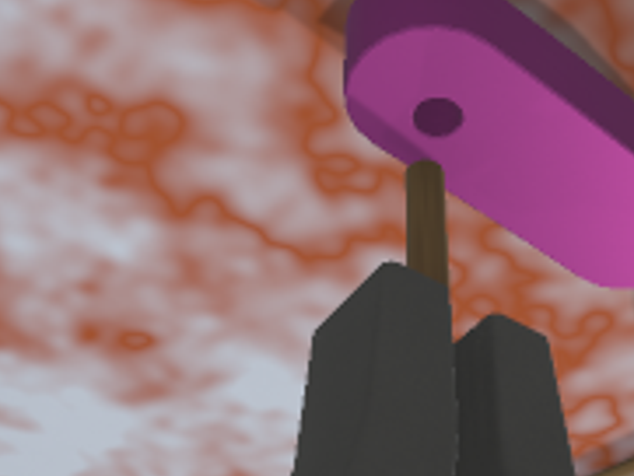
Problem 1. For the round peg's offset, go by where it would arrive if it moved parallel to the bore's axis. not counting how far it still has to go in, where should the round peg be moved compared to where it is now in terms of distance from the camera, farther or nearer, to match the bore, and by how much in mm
nearer, 9.3 mm
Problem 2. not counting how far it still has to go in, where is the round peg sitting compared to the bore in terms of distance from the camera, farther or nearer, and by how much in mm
farther, 9.3 mm
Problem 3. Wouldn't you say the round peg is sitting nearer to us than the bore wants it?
No
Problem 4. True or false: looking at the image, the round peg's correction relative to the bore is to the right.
True
